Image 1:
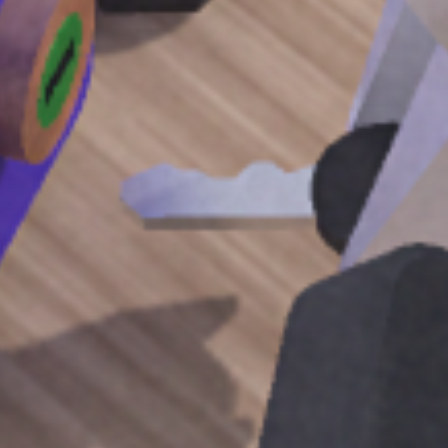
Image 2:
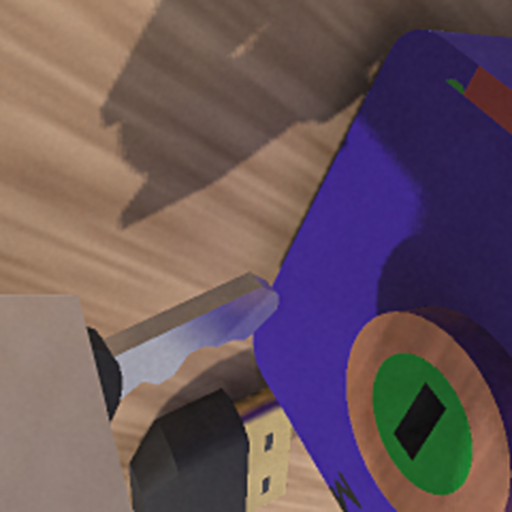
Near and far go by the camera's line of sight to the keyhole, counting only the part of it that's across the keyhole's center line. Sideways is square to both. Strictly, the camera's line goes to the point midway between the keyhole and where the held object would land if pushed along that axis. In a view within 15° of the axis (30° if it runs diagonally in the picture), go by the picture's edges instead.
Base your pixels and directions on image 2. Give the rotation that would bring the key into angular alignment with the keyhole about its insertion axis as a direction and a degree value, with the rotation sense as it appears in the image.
clockwise 7 deg
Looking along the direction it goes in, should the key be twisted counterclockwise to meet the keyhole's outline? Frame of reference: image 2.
No.
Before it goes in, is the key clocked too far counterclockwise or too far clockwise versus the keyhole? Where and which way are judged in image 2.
counterclockwise
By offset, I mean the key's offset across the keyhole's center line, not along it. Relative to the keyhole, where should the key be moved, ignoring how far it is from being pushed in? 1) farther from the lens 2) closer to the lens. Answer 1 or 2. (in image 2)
2
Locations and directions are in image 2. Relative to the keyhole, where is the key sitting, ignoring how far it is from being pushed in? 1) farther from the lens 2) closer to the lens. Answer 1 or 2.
1
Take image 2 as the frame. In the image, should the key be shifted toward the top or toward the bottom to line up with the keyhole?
Toward the bottom
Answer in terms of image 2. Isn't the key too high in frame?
Yes
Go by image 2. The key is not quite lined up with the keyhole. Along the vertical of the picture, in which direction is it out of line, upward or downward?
Upward
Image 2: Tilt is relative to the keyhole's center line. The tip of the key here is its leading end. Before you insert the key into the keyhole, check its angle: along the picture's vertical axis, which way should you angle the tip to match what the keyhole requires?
Down
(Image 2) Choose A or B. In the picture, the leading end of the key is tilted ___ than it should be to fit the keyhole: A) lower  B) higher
B
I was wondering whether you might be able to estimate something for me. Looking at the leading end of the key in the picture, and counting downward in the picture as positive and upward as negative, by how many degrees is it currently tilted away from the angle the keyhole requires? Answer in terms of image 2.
-14°
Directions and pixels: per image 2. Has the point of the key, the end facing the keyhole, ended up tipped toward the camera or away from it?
Toward the camera
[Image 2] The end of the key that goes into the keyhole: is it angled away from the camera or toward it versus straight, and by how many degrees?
Toward the camera, 11°
